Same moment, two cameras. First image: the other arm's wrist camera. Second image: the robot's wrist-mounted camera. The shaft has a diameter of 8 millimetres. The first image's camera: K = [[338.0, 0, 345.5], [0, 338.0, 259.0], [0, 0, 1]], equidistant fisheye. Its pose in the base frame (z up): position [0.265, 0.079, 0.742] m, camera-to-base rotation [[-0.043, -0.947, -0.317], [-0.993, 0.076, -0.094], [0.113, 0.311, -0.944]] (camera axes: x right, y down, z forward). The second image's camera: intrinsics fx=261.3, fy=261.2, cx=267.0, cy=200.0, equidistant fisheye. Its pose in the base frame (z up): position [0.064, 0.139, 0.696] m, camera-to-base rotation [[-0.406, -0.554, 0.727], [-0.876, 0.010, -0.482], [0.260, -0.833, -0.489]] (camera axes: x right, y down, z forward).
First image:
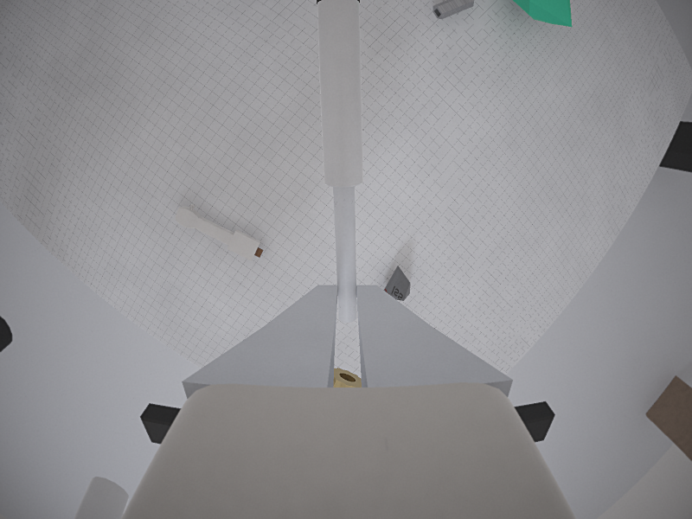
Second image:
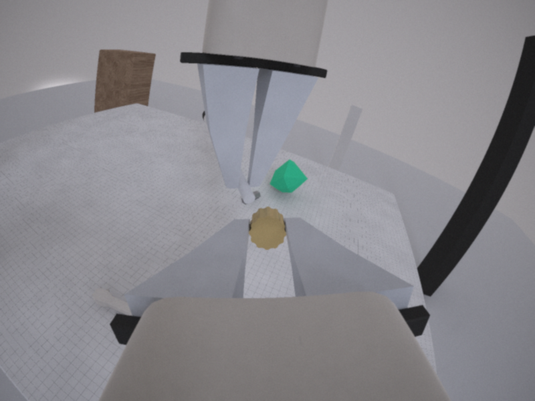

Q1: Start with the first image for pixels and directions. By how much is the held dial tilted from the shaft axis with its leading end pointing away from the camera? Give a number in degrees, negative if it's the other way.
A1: +24

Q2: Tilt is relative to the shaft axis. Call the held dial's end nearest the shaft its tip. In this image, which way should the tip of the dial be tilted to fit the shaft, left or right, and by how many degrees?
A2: Left, 25 degrees

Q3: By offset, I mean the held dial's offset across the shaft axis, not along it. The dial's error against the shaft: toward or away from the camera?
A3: Toward
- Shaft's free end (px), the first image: (347, 317)
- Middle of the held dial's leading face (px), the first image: (347, 377)
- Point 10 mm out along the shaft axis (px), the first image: (348, 334)
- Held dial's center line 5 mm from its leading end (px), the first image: (343, 386)
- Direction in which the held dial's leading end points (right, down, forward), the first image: [0.39, -0.92, -0.03]
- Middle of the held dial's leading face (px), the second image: (267, 222)
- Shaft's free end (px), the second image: (249, 199)
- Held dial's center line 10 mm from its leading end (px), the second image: (267, 229)
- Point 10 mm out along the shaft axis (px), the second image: (254, 209)
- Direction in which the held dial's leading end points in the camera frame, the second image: [-0.01, -0.30, 0.95]
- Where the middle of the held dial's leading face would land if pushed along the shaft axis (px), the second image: (250, 189)
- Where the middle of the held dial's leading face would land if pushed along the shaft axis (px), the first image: (345, 329)

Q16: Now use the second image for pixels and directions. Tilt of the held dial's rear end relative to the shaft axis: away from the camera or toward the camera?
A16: Toward
